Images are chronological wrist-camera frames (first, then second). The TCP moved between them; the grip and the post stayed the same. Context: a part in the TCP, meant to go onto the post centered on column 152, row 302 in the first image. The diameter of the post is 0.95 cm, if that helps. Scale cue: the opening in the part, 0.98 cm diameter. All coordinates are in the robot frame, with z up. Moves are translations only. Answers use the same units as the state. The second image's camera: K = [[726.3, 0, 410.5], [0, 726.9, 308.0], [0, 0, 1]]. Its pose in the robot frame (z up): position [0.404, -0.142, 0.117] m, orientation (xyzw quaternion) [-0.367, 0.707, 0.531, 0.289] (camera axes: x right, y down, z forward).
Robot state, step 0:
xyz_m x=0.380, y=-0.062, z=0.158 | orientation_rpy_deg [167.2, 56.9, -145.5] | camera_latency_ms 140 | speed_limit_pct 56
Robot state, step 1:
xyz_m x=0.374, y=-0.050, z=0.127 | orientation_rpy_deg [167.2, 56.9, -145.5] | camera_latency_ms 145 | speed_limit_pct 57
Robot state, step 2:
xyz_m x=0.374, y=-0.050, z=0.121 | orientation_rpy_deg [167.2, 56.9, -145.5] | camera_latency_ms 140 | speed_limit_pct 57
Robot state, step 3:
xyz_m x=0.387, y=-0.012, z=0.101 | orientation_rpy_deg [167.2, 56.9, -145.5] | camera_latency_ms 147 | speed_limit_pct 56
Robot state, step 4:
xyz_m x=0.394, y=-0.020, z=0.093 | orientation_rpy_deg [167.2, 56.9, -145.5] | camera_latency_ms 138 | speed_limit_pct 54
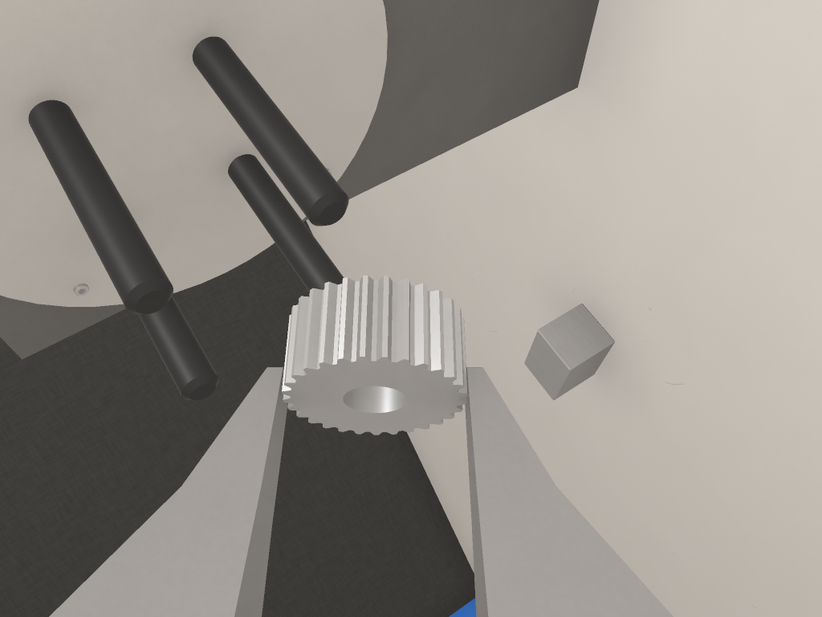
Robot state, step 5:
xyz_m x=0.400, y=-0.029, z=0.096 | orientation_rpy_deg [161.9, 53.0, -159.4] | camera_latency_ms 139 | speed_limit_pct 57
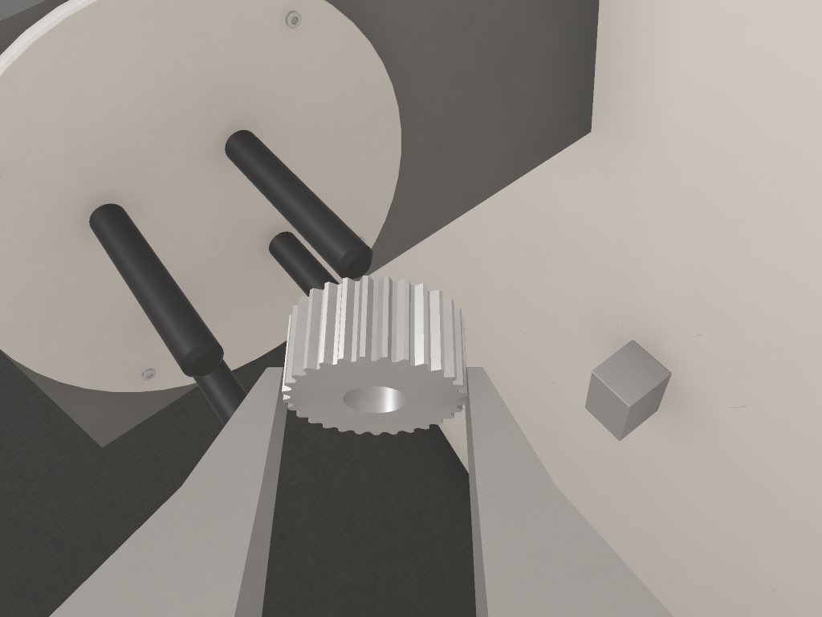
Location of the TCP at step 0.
x=0.380, y=-0.062, z=0.158
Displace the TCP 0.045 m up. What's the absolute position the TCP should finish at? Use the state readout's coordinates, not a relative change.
x=0.400, y=-0.029, z=0.141
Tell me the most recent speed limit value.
57%
